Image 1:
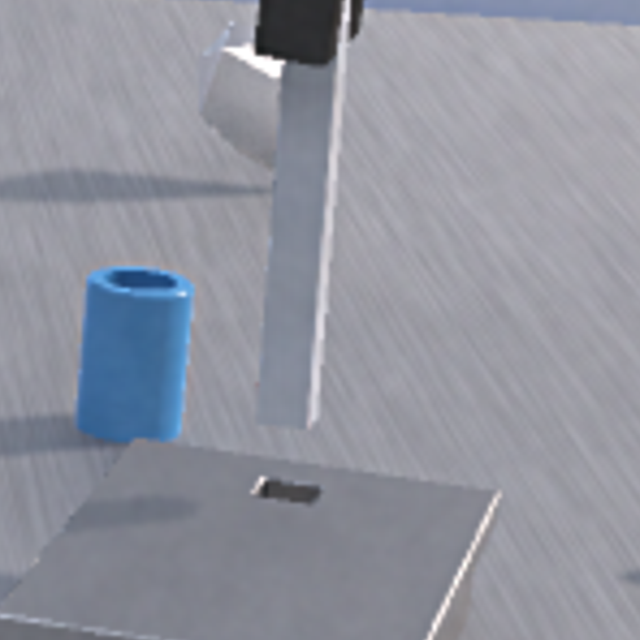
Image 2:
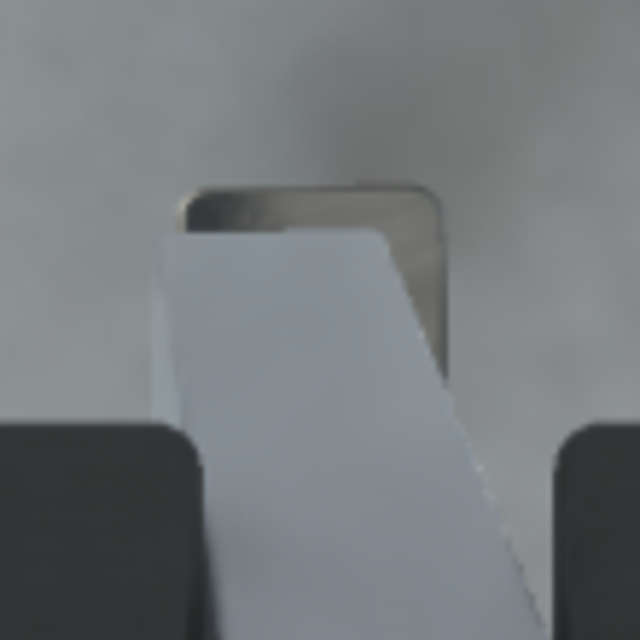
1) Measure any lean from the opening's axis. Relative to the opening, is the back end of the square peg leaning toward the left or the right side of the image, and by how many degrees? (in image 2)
Toward the right side, 3 degrees
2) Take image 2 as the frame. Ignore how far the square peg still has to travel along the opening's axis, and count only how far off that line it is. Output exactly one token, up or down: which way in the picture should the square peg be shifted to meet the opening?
down
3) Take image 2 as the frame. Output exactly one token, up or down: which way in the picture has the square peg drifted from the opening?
up
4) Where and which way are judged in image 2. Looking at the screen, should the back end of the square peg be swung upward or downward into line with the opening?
downward
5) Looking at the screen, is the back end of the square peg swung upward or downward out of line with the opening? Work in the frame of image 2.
upward
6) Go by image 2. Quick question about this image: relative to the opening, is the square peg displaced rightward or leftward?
It's displaced leftward.
